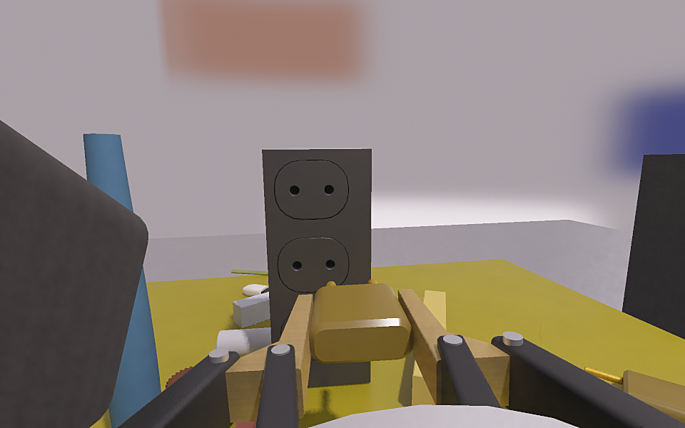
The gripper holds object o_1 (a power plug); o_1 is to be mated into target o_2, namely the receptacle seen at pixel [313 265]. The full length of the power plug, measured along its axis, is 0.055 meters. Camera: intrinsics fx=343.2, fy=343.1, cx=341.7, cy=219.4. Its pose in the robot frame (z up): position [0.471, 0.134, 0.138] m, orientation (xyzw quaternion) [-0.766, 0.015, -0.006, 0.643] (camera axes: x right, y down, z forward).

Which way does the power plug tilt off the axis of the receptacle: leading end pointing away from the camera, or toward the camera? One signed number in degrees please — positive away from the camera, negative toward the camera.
2

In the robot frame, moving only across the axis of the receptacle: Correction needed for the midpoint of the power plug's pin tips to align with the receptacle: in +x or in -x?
-x

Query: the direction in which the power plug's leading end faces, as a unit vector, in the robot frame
[0.00, 1.00, -0.03]

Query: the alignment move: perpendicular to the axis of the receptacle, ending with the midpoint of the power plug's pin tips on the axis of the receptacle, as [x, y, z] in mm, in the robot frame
[-16.9, -1.2, -2.8]

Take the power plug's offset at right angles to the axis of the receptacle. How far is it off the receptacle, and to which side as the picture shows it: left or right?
17.1 mm to the right

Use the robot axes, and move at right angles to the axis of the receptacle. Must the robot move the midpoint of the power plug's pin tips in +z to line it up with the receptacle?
no
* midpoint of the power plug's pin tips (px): (351, 284)
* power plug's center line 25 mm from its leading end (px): (355, 305)
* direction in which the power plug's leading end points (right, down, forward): [-0.03, -0.14, 0.99]
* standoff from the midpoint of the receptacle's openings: 40.3 mm
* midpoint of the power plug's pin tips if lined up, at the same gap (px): (315, 291)
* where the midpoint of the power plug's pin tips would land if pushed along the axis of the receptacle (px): (342, 259)
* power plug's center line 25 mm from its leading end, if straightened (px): (359, 306)
